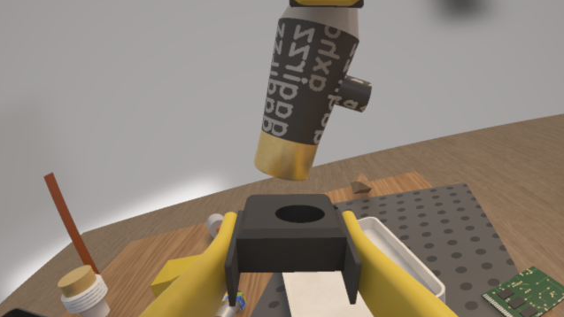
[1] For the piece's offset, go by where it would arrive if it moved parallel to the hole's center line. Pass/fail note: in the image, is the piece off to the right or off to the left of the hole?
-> Off to the left

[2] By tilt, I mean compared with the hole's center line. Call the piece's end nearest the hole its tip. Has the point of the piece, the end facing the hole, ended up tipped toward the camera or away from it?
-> Away from it

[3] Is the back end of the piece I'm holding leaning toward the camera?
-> Yes.

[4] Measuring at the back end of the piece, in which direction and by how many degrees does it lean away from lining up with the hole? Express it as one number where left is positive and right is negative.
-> -15°

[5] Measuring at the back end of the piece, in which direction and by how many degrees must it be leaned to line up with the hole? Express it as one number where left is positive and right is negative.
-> +15°

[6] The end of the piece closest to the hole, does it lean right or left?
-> It leans left.

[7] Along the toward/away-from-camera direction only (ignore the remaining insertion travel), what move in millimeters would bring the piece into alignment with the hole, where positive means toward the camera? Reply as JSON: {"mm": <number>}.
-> {"mm": -23.3}
